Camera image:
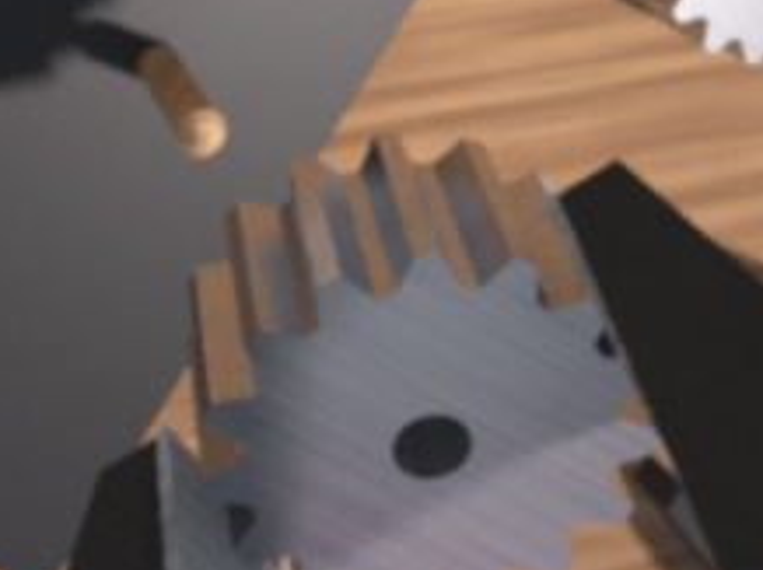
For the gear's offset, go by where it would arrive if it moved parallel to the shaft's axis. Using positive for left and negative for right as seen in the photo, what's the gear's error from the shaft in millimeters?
-4.3 mm
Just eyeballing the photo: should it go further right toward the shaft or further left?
It should go further left.
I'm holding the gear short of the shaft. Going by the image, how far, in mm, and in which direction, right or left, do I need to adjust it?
4.3 mm, left
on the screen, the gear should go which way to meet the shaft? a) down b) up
a
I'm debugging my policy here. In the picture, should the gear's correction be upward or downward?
Downward
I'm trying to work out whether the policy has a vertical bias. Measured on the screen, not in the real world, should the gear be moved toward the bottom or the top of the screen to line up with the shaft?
Bottom
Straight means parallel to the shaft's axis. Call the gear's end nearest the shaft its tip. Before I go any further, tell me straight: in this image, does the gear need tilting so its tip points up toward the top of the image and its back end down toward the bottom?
No
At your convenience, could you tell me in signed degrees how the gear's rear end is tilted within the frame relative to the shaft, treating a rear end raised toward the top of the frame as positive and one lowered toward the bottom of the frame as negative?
-11°
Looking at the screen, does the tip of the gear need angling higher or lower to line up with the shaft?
Lower
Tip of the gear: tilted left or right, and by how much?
Right by 10°
